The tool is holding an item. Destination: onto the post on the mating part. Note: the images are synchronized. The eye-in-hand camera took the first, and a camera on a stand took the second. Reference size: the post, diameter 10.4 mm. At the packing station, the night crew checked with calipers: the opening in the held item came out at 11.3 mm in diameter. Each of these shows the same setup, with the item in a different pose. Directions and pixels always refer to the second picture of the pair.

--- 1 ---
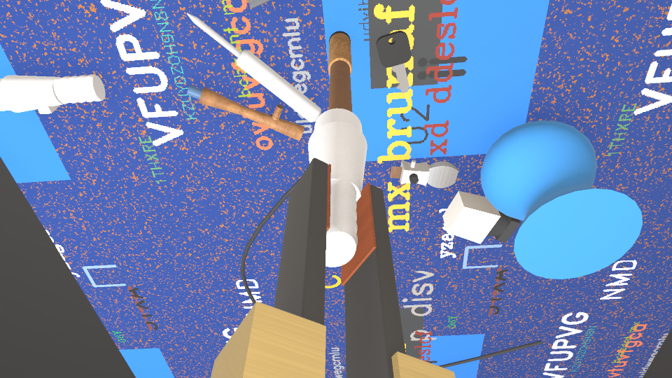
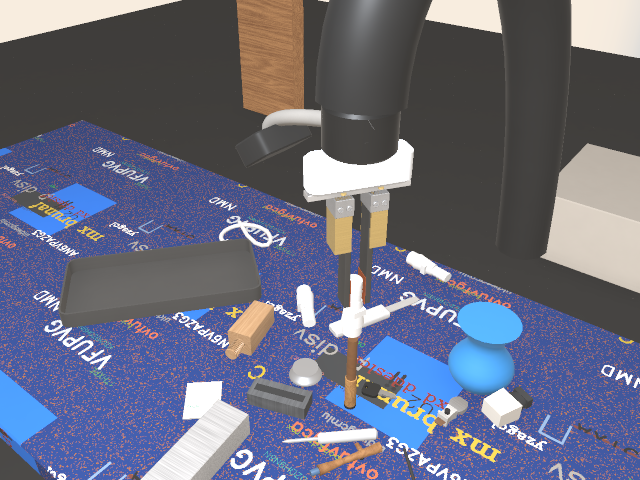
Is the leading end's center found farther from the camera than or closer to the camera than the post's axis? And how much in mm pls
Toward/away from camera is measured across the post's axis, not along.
Closer, 0.1 mm
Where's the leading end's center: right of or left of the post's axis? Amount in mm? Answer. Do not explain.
Left, 1.5 mm
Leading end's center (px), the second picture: (351, 331)
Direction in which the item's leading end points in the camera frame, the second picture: [-0.03, 0.82, 0.57]

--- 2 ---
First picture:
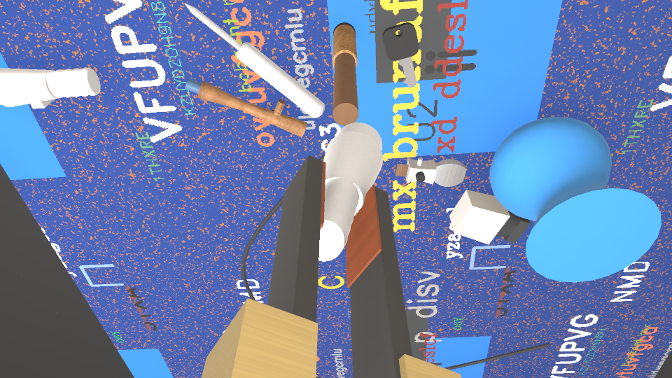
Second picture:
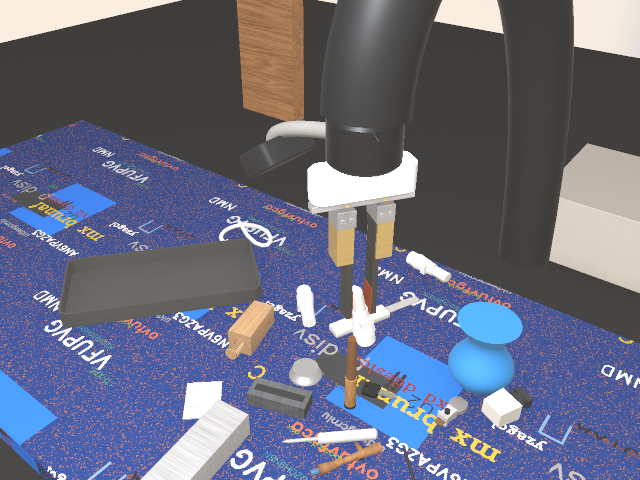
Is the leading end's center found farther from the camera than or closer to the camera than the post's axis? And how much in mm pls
Closer, 2.8 mm
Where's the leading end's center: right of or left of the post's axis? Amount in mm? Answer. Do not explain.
Right, 13.2 mm
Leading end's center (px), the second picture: (366, 339)
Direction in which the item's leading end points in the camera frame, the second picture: [0.20, 0.78, 0.59]

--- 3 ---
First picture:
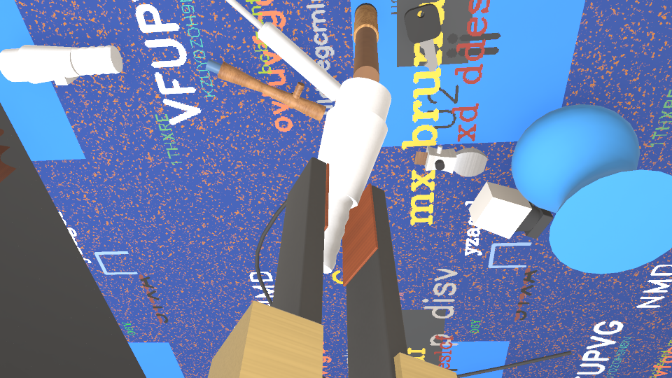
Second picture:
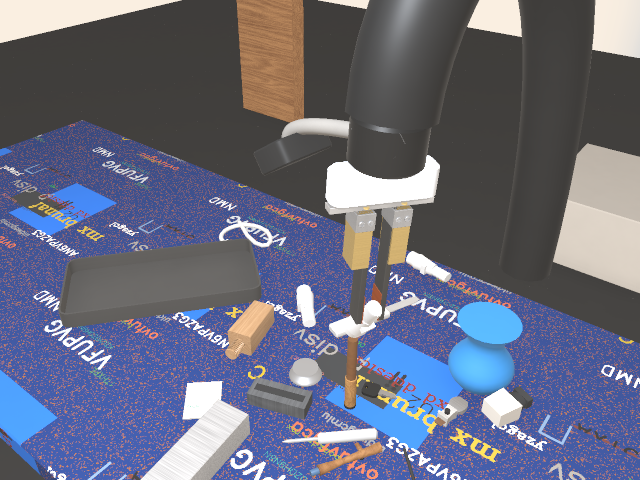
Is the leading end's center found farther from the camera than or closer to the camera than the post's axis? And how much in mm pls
Closer, 0.3 mm
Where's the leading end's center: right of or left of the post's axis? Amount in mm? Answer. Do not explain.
Right, 0.1 mm
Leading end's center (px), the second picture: (353, 328)
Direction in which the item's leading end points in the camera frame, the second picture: [-0.24, 0.41, 0.88]
